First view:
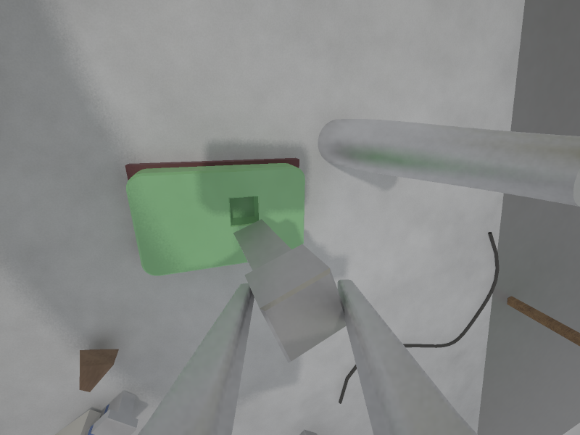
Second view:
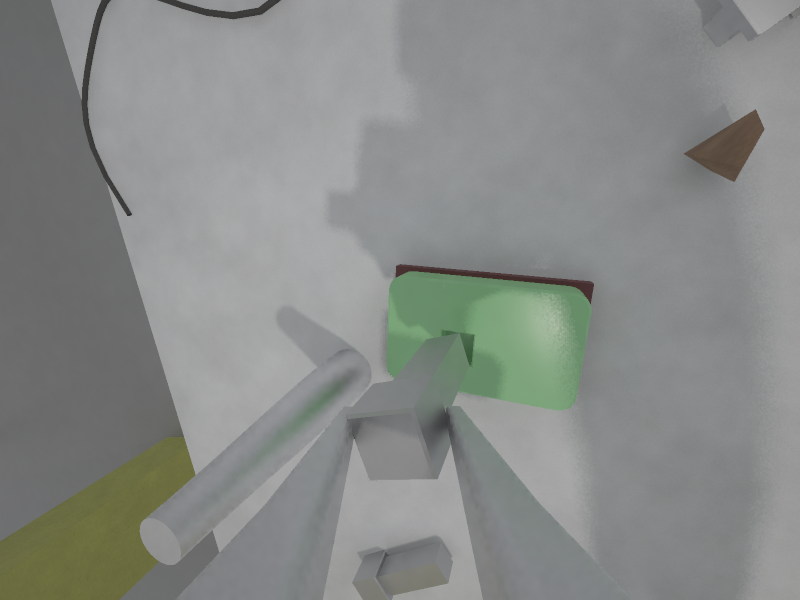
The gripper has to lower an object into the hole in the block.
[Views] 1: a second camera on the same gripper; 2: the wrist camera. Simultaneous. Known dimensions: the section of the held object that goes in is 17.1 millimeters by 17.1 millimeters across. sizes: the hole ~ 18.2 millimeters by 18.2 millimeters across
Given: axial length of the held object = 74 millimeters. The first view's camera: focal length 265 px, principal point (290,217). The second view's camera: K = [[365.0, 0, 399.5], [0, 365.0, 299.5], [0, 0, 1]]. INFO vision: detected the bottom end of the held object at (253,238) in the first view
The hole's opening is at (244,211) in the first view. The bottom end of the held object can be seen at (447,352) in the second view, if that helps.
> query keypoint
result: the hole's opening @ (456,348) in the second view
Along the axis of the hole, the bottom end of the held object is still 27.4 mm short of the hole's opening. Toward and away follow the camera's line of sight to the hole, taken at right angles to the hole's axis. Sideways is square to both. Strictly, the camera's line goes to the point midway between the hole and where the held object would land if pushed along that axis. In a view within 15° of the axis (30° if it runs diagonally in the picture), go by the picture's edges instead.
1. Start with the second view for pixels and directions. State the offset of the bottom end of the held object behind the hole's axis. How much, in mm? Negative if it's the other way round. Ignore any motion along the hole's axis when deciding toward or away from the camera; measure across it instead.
-7
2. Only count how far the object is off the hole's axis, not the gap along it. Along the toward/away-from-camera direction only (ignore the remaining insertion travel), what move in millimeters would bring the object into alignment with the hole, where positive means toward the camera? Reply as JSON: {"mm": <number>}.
{"mm": -7}
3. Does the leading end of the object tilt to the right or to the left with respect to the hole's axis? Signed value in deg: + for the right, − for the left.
1
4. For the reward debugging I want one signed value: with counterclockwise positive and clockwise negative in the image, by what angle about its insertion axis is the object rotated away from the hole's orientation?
21°
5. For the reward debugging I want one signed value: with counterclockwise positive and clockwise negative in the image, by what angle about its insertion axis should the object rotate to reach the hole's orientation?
-21°
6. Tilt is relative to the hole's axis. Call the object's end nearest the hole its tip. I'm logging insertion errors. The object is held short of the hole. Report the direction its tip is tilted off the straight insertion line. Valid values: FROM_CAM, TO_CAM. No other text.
TO_CAM
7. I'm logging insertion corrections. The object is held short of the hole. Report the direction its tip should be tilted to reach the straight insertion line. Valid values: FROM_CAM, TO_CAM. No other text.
FROM_CAM
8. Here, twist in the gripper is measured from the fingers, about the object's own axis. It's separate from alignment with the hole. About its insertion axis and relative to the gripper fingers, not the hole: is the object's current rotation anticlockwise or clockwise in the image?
anticlockwise
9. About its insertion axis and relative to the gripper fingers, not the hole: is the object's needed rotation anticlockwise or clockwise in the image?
clockwise
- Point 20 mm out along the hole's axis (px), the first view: (250,221)
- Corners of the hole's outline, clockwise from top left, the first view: (229,198), (258,196), (259,223), (231,226)
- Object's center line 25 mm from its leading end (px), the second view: (433,375)
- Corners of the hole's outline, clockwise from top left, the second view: (441,330), (474,335), (471,365), (439,360)
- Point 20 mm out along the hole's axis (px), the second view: (449,361)
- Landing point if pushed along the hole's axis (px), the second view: (457,335)
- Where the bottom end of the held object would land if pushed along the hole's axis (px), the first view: (245,222)
